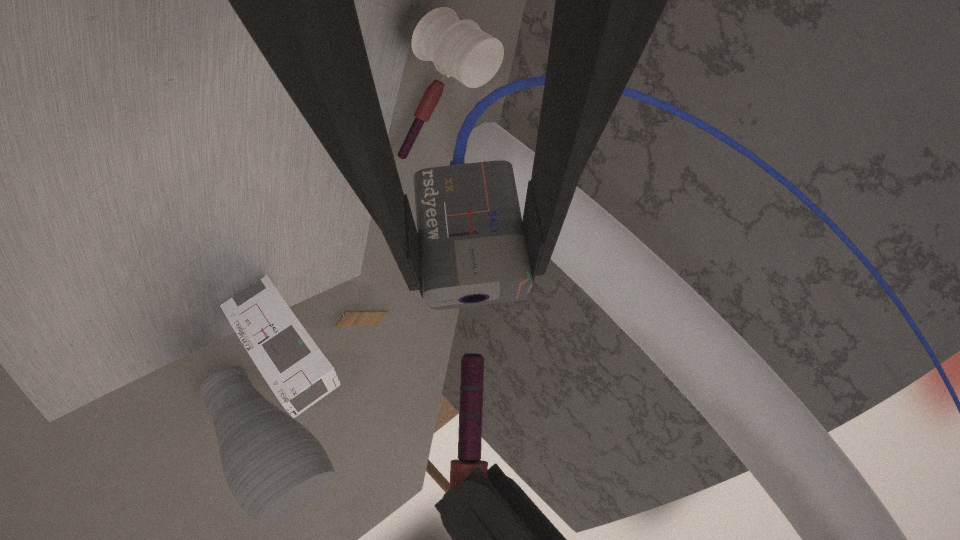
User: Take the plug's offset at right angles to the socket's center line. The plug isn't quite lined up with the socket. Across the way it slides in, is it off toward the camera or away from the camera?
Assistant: away

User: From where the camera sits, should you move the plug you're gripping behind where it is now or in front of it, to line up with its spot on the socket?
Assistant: In front

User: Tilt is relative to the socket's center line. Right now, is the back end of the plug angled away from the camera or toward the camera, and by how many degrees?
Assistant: Away from the camera, 5 degrees

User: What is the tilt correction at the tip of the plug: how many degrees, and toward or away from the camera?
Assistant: 5° away from the camera

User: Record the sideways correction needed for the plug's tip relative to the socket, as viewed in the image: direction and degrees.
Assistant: Left, 9°

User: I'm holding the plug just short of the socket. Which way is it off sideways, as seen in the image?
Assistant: Left.
